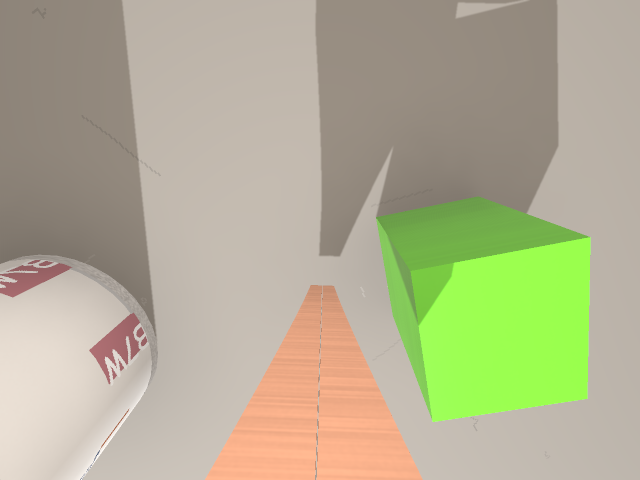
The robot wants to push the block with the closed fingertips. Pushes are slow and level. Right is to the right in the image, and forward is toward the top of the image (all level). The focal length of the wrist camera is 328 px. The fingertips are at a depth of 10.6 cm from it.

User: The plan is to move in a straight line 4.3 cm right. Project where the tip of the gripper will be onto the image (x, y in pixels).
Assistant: (455, 300)

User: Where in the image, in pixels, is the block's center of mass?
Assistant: (459, 289)

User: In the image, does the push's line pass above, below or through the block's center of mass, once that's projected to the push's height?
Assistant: Below it

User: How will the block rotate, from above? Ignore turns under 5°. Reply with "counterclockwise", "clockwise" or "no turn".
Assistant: counterclockwise

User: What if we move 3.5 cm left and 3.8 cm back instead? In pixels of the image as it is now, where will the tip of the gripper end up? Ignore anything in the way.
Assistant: (223, 393)

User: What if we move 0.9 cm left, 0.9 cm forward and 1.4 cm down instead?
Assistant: (296, 257)
